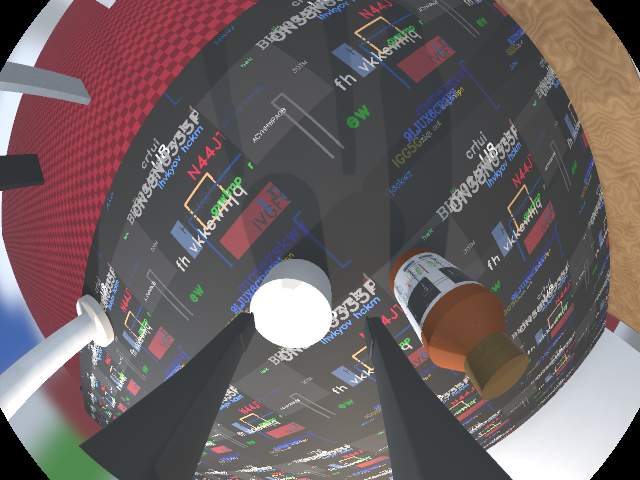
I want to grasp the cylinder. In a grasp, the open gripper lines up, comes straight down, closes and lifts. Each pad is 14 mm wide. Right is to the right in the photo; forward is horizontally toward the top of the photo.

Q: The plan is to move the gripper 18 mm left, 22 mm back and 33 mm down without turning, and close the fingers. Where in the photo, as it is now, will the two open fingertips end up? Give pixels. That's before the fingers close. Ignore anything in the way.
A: (248, 319) and (333, 324)

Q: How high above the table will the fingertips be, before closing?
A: 26 mm

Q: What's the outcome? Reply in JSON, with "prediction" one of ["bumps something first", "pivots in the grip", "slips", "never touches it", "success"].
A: {"prediction": "success"}

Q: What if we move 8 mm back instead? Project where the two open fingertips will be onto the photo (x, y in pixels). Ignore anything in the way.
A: (256, 331) and (363, 335)

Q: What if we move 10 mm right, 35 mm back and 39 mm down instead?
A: (283, 330) and (365, 332)

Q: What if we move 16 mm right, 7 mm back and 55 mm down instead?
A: (292, 293) and (372, 294)

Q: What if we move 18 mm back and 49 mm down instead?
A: (273, 307) and (354, 310)
